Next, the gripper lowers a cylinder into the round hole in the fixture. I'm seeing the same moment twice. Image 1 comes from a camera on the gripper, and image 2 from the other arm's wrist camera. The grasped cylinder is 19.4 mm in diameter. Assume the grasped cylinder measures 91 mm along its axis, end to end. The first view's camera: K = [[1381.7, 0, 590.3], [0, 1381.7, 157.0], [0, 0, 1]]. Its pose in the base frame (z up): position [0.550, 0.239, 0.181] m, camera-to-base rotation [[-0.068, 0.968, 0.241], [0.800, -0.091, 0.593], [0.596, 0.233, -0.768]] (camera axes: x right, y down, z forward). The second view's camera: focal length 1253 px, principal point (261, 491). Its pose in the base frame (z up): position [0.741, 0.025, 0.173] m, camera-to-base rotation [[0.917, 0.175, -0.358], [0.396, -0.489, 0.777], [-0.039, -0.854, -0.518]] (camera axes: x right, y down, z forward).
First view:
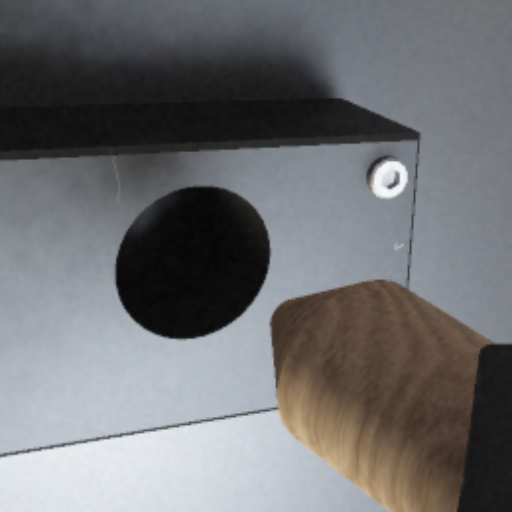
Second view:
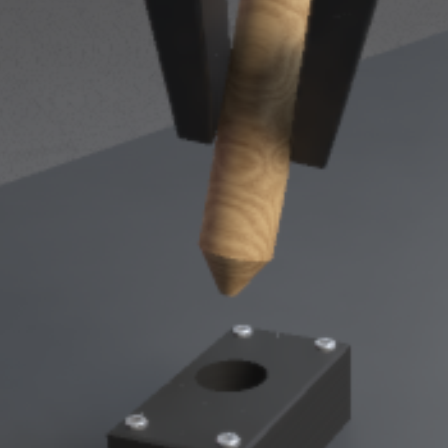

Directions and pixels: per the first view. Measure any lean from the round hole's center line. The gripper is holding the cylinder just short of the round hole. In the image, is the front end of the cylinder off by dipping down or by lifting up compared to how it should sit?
up
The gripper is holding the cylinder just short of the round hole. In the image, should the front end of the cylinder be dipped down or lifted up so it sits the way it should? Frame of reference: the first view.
down
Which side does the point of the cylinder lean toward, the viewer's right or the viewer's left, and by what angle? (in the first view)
The viewer's left, 11°
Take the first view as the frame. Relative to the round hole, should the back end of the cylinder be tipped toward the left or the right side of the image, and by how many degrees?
Toward the left side, 11 degrees
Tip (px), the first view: (287, 317)
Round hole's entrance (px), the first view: (195, 263)
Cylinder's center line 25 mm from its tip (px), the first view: (436, 421)
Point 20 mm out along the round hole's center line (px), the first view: (262, 315)
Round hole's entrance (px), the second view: (231, 375)
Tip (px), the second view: (227, 293)
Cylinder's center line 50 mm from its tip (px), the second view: (262, 97)
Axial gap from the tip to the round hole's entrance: 23.0 mm
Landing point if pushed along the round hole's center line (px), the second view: (232, 372)
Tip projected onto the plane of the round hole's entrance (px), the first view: (207, 257)
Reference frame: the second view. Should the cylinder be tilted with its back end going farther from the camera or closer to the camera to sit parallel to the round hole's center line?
Closer
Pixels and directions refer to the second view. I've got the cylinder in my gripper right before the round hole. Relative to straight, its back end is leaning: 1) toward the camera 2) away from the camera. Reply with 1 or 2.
2
